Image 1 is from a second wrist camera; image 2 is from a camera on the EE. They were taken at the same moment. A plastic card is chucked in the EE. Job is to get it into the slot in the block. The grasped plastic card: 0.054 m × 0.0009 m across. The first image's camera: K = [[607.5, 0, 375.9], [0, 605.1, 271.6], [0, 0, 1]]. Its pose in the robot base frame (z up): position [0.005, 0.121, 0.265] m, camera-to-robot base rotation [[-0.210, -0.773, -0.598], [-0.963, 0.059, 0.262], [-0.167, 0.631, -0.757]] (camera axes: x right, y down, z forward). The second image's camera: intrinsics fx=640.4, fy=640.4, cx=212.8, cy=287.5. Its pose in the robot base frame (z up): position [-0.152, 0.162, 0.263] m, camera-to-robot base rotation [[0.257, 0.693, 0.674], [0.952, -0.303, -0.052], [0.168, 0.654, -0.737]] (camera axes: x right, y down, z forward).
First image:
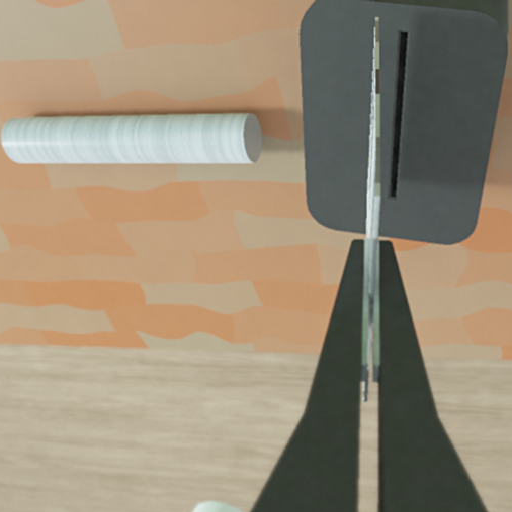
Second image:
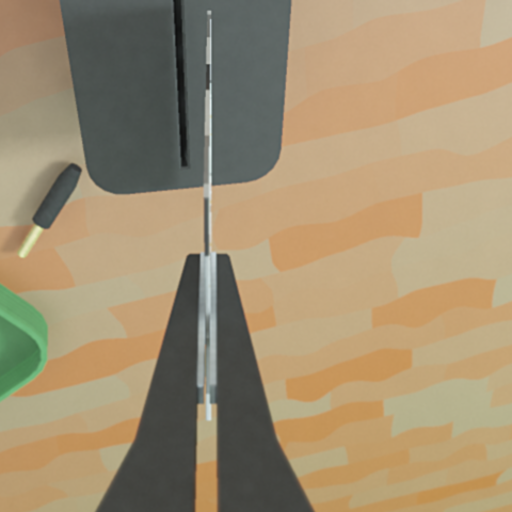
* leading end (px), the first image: (372, 110)
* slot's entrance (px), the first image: (397, 123)
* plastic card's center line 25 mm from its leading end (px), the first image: (372, 153)
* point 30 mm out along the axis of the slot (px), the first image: (382, 172)
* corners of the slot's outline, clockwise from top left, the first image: (399, 33), (407, 34), (395, 197), (389, 197)
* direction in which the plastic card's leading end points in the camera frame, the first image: [0.00, -0.66, 0.76]
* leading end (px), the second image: (209, 111)
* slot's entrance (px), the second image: (181, 81)
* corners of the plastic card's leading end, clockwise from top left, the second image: (207, 16), (211, 16), (211, 189), (208, 189)
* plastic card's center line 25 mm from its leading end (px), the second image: (209, 155)
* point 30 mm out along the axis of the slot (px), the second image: (197, 132)
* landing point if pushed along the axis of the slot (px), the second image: (205, 100)
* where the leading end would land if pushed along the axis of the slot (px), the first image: (376, 101)
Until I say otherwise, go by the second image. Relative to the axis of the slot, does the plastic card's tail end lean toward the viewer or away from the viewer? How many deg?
toward, 3.4°
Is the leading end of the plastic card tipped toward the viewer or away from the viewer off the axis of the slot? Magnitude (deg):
away, 3.4°
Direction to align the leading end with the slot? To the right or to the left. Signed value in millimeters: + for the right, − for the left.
-5
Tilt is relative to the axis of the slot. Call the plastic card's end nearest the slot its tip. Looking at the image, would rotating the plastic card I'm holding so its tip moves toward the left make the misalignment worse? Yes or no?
No
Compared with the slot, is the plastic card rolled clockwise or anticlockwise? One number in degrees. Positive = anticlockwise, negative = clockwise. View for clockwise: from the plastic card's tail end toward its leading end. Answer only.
-0.5
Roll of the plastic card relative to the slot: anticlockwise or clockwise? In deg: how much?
clockwise, 0.5°
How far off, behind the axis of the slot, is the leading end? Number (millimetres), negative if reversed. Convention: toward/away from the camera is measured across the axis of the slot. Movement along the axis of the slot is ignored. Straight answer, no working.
8
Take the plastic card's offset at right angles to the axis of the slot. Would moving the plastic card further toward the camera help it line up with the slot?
Yes
